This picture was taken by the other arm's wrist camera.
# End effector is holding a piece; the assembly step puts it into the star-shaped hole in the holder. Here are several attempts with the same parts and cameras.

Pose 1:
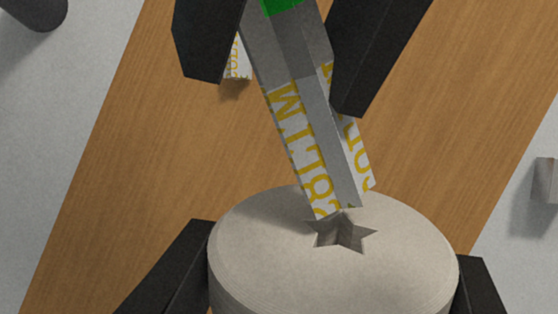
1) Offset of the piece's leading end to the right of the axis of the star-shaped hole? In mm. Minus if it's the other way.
-0.9
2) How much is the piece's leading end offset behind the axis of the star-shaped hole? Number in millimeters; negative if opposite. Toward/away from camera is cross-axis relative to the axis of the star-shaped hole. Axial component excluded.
2.3
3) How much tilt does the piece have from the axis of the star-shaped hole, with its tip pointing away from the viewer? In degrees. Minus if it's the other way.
-2
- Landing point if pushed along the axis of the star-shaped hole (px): (337, 225)

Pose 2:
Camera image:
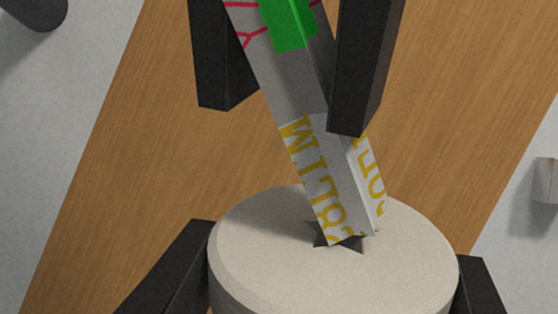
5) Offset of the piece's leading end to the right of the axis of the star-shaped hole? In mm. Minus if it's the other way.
3.2
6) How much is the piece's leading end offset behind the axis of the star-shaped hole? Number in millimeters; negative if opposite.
-0.7
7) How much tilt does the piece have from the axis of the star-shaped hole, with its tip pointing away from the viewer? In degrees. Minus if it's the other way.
5
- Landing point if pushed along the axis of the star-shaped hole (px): (352, 234)

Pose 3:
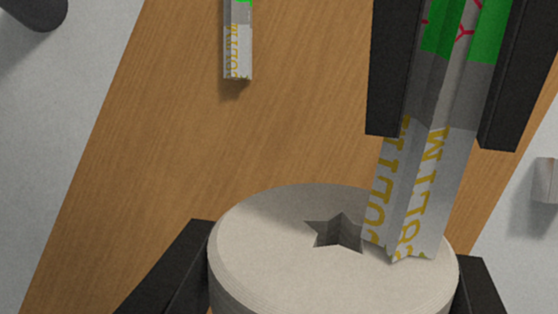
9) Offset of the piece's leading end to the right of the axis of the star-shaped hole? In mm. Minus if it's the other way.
14.6
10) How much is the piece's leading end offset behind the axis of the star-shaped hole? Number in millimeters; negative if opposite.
-1.6
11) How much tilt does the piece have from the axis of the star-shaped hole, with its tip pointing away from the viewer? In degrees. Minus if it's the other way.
-3
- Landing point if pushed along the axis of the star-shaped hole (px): (398, 245)

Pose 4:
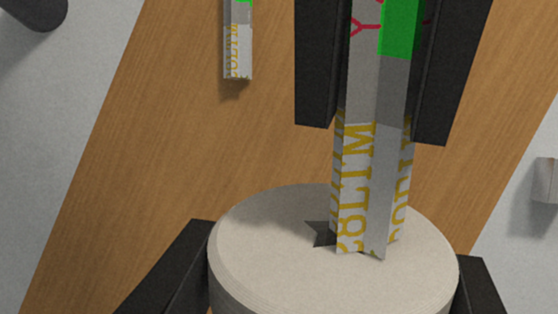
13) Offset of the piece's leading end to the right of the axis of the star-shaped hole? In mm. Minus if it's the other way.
6.1
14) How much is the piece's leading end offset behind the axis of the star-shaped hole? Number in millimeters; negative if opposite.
-2.6
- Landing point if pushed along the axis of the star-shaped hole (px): (363, 240)

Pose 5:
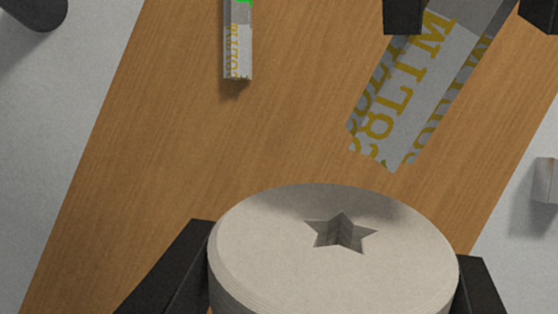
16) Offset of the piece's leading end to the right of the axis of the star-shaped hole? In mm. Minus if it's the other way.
5.7
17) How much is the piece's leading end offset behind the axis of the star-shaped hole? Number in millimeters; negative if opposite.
2.6
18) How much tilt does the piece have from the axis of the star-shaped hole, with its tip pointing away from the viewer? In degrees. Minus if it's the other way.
1
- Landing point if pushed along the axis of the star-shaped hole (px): (363, 229)

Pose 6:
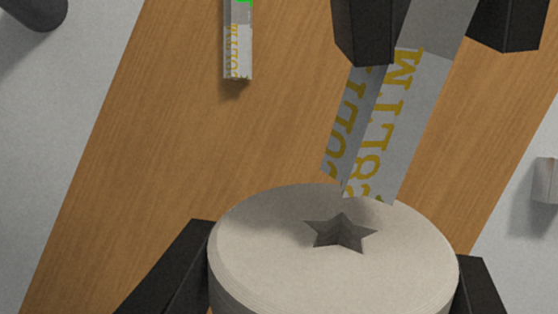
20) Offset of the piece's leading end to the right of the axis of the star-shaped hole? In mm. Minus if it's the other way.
3.1
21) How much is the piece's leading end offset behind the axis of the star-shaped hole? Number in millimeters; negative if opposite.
-5.2
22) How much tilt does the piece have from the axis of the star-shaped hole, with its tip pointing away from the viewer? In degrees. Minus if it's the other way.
0
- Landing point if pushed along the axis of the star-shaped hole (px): (350, 244)

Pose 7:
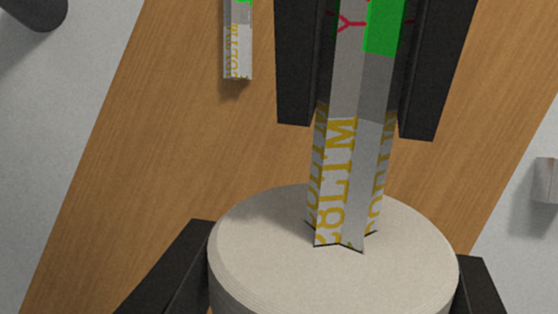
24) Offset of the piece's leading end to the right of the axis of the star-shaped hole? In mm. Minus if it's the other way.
0.0
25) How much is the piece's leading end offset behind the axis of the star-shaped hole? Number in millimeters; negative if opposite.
0.0
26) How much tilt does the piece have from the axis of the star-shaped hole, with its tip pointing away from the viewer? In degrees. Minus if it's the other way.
0
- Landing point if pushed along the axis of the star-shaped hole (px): (340, 231)

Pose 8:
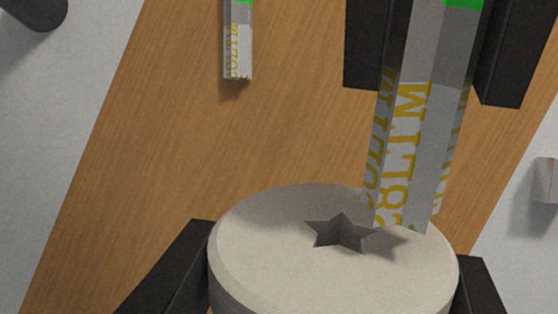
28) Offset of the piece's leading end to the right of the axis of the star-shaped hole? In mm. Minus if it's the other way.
13.0
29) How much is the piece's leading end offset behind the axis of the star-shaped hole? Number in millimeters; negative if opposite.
-4.5
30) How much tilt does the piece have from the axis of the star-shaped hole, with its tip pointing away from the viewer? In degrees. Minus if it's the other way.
0
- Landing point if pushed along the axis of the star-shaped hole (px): (391, 250)
